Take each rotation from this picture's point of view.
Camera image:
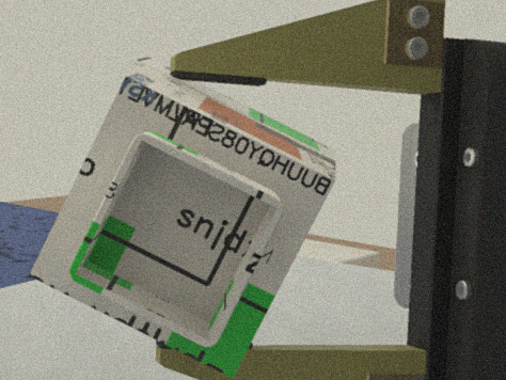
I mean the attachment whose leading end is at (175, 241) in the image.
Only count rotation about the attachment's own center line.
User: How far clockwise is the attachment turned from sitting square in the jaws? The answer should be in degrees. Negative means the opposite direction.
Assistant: 23.7
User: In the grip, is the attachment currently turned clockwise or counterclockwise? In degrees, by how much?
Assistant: 23.7° clockwise
